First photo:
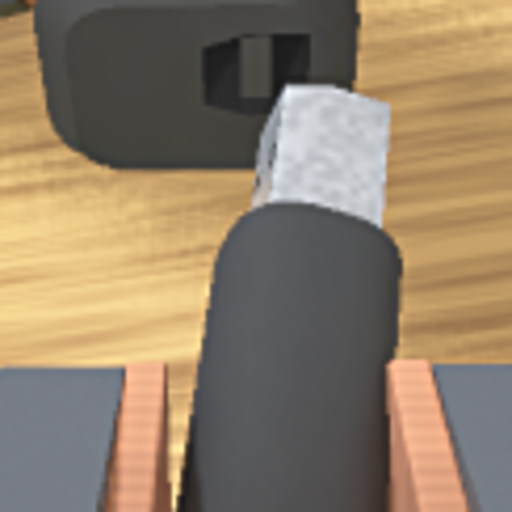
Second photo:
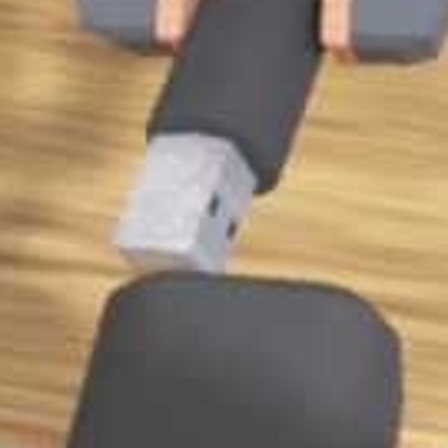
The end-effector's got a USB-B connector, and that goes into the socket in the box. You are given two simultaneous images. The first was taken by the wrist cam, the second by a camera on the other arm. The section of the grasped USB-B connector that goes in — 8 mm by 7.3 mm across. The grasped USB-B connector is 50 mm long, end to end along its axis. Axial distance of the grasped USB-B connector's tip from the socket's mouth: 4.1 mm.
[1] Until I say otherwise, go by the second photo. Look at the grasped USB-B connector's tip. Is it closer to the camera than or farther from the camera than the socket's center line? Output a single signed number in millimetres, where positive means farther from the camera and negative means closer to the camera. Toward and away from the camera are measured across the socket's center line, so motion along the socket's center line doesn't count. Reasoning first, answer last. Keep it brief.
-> The second photo: tip at x=166, y=272, socket at x=209, y=316
The first photo: tip at x=322, y=122, socket at x=255, y=76
Let g be the gap along the axis, d the offset away from the second photo's camera, and s the offset to the right in the second photo
s ≈ -4.3 mm
In the second photo it looks 2.8 mm out along the axis: 0.89 g - 0.46 d - 0.01 s = 2.8
In the first photo it looks 3.4 mm out along the axis: 0.73 g + 0.66 d + 0.19 s = 3.4
Solving: g = 4.1 mm, d = 1.9 mm
So: 1.9

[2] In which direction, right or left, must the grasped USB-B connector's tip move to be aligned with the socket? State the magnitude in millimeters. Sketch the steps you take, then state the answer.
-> Tip at x=166, y=272, socket at x=209, y=316
Gap along the axis ≈ 4.1 mm
Pushed straight in, it lands at x=156, y=313
Its miss has a component of 51.8 px left
Scale that way ≈ 11.99 px/mm
Offset = 51.8 / 11.99 = 4.3 mm
So: 4.3 mm right

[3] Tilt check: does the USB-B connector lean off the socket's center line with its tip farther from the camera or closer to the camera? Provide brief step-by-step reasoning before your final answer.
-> Tip at x=166, y=272
30 mm back along its center line: x=267, y=12
If it were straight, that would be at x=231, y=9
The difference has a component of 7.4 px closer to the camera
At about 7.12 px/mm, that's 7.4 / 7.12 = 1.0 mm
Its back end leans asin(1.0 / 30) = 2° that way, so its tip points farther from the camera
So: farther

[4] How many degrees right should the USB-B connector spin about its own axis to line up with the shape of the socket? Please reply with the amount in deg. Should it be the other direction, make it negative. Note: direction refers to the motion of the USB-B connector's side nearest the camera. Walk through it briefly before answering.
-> Across its tip, its midline runs from x=132, y=271 to x=202, y=273
Matched to the socket, that would run from x=127, y=264 to x=206, y=280
So it's rolled about 17° left
So: 17

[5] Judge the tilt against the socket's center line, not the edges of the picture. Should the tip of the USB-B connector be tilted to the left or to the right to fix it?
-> The tip should be tilted to the right.

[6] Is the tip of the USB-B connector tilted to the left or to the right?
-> The tip is tilted to the left.

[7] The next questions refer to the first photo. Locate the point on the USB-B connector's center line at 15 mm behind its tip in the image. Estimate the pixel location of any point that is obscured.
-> x=302, y=296

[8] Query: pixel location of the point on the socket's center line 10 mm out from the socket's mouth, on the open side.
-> x=257, y=183

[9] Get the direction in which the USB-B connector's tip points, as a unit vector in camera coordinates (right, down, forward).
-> [0.15, -0.77, 0.62]

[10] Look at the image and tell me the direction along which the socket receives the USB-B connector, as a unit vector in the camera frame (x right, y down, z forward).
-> [0.02, -0.78, 0.63]

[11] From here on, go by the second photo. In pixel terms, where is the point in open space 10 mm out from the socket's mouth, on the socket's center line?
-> x=231, y=215

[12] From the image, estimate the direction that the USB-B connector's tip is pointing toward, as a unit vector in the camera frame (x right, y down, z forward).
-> [-0.32, 0.84, -0.44]

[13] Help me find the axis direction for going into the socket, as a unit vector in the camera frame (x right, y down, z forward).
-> [-0.20, 0.86, -0.47]

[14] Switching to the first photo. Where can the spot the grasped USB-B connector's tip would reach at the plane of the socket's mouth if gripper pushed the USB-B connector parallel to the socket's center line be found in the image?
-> x=319, y=80

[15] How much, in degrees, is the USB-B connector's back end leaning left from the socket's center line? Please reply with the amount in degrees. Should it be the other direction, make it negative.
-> 7

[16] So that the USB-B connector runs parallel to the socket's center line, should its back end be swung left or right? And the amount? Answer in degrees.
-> 7° right
